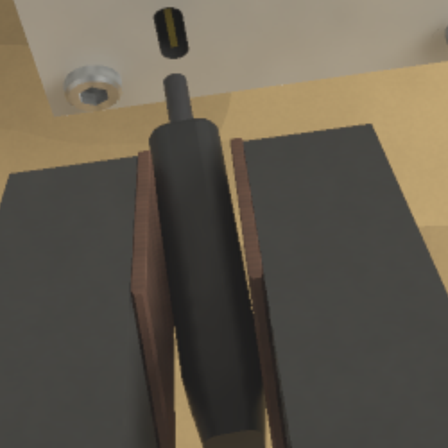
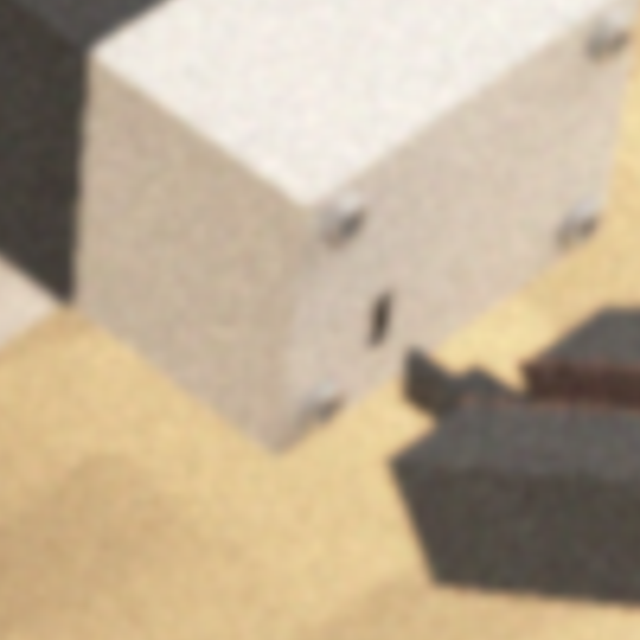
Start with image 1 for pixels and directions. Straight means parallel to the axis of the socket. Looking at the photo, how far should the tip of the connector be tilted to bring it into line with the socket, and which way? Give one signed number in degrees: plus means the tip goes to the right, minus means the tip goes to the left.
2°
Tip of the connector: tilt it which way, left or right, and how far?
2° to the right
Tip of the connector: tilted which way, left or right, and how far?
2° to the left
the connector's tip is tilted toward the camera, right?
no
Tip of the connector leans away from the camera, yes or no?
Yes
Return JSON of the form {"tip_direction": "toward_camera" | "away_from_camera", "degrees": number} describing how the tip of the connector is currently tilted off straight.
{"tip_direction": "away_from_camera", "degrees": 2}
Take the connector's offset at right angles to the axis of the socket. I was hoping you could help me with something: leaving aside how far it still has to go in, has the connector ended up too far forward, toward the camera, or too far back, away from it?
back
